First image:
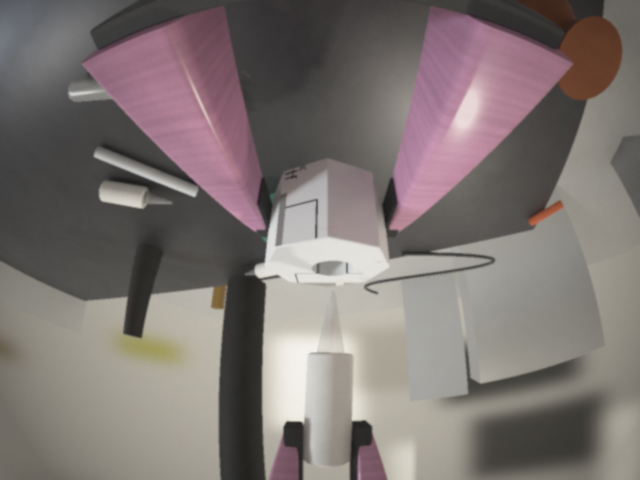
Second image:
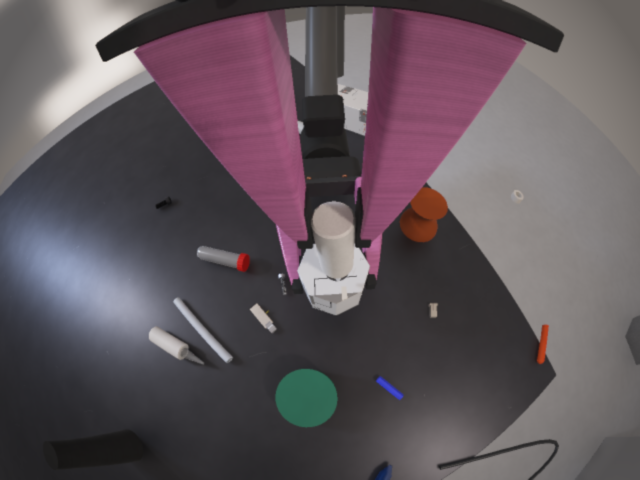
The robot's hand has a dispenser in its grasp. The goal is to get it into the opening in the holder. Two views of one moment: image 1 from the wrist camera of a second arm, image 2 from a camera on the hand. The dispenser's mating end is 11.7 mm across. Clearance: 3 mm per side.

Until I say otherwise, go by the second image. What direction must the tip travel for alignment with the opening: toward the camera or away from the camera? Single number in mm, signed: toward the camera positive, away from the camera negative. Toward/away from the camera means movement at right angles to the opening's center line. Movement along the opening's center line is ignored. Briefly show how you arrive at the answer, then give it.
The second image: tip at (338, 279), opening at (336, 269)
The first image: tip at (332, 291), opening at (332, 268)
Let g be the gap along the axis, d the offset away from the second image's camera, and s the offset to the right in the second image
s ≈ 1.1 mm
In the second image it looks -6.8 mm out along the axis: 0.39 g + 0.92 d - 0.01 s = -6.8
In the first image it looks 10.2 mm out along the axis: 0.93 g - 0.36 d + 0.04 s = 10.2
Solving: g = 6.9 mm, d = -10.3 mm
=> -10.3

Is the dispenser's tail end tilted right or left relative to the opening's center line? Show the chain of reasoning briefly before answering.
Tip at (338, 279)
50 mm back along its center line: (335, 245)
If it were straight, that would be at (339, 245)
The difference has a component of 3.7 px left
At about 1.96 px/mm, that's 3.7 / 1.96 = 1.9 mm
Its tail end leans asin(1.9 / 50) = 2° that way, so its tip points right
=> Left

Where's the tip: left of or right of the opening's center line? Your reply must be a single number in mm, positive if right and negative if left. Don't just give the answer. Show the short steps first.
Tip at (338, 279), opening at (336, 269)
Gap along the axis ≈ 6.9 mm
Pushed straight in, it lands at (338, 283)
Its miss has a component of 1.5 px right
Scale that way ≈ 1.41 px/mm
Offset = 1.5 / 1.41 = 1.1 mm
=> +1.1
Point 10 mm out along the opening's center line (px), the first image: (332, 291)
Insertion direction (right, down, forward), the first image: [0.00, -0.88, 0.47]
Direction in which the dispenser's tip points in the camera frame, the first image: [0.04, -0.88, 0.47]
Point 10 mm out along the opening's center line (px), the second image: (336, 264)
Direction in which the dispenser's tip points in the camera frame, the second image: [0.07, 0.49, 0.87]
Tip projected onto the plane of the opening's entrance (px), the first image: (332, 277)
